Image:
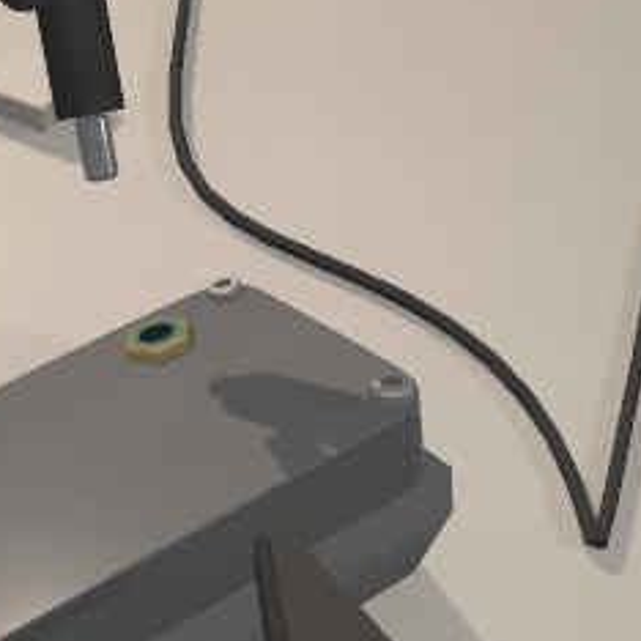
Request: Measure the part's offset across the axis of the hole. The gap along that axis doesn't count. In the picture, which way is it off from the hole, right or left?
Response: left
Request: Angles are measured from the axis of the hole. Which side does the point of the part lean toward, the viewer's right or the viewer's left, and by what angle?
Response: The viewer's left, 6°
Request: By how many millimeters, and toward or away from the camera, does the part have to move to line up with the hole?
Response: 2.7 mm toward the camera.
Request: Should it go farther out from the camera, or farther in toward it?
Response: Farther in toward the camera, 2.7 mm.
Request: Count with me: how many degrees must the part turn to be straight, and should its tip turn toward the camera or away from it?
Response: 14 degrees, away from the camera.
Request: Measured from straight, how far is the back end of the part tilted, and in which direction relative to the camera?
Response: 14°, away from the camera
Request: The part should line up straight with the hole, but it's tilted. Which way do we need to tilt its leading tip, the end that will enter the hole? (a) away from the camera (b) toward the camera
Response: a
